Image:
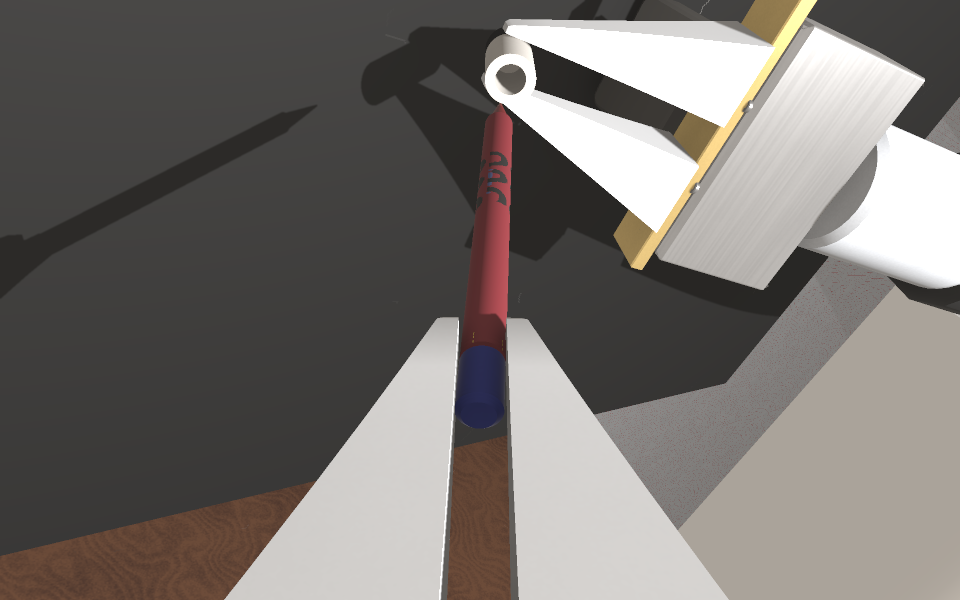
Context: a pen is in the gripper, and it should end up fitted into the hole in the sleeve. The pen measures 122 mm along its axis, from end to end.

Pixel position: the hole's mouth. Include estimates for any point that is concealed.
(510, 79)
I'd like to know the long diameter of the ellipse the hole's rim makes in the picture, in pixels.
31
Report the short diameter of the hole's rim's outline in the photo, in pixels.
30
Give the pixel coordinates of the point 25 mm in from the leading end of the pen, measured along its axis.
(497, 140)
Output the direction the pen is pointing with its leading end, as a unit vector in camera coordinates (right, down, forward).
[0.05, -0.58, 0.82]
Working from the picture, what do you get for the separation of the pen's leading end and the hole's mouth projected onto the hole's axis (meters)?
0.0267
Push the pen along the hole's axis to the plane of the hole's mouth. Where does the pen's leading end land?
(499, 74)
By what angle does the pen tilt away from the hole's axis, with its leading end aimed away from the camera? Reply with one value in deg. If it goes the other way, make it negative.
-0.3
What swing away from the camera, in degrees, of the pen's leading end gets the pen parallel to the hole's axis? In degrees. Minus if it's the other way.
0.3
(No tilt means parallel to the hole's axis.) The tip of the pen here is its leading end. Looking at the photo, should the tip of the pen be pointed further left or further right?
It should be pointed further left.
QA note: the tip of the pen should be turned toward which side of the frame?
Left
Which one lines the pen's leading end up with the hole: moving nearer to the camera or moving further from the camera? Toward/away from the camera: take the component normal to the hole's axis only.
Further
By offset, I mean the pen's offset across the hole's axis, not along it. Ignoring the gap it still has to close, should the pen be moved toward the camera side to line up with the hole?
No
